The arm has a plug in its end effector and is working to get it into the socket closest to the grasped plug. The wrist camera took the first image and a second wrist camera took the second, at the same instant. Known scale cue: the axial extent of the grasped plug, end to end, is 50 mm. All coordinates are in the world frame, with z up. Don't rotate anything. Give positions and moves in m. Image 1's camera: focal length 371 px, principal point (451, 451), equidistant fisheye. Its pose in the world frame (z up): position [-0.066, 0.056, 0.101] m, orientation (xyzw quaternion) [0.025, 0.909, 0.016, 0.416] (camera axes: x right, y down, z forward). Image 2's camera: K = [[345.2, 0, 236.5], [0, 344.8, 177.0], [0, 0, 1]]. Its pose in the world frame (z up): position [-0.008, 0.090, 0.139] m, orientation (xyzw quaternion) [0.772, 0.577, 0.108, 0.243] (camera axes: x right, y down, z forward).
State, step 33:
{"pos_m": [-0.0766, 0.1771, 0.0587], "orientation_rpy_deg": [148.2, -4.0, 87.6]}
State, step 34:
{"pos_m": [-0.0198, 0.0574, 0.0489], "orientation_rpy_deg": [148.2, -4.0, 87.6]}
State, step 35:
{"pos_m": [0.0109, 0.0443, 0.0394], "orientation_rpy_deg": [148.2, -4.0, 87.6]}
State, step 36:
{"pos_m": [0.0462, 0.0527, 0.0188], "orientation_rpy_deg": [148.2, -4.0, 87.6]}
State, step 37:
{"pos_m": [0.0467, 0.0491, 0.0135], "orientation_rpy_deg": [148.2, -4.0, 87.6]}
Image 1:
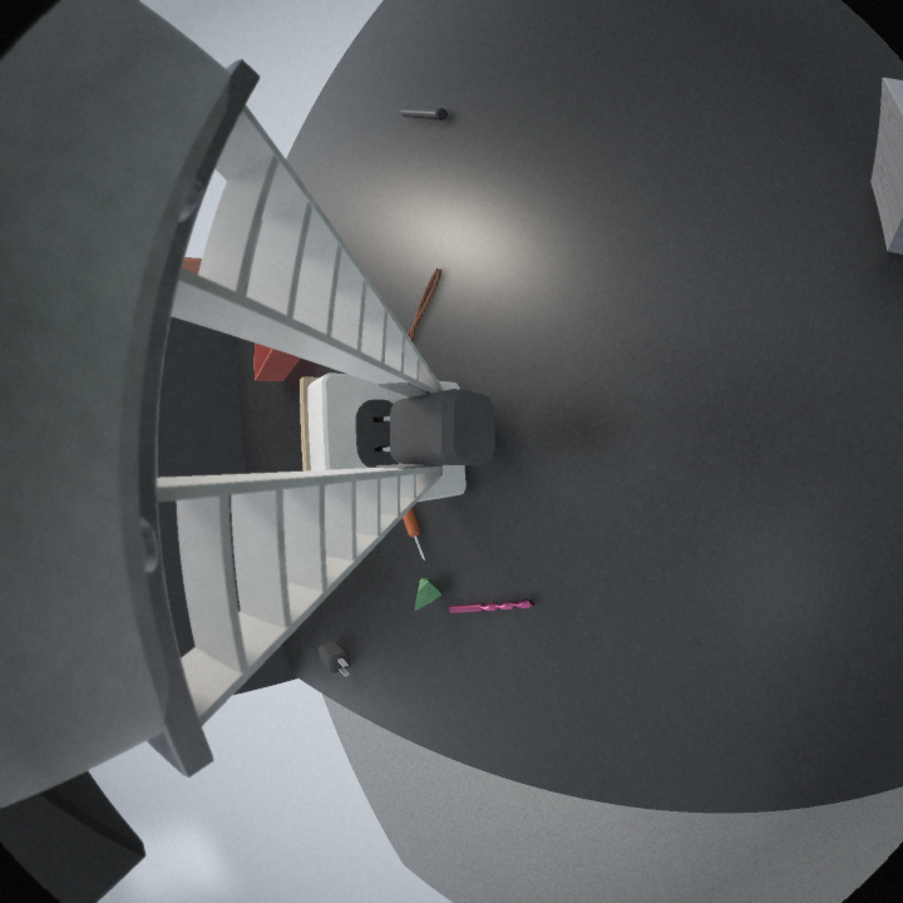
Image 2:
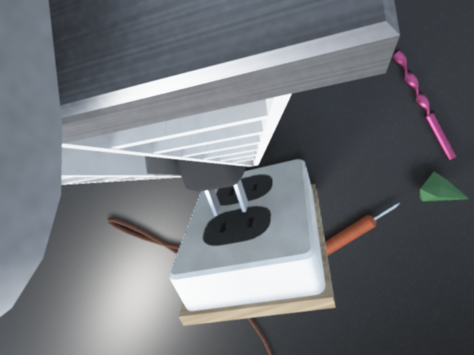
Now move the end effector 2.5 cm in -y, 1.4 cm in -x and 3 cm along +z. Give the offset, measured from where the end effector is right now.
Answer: [-0.0140, -0.0250, 0.0300]
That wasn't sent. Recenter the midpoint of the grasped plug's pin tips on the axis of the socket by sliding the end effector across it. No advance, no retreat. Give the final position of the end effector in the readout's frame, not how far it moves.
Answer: [0.0467, 0.0485, 0.0127]
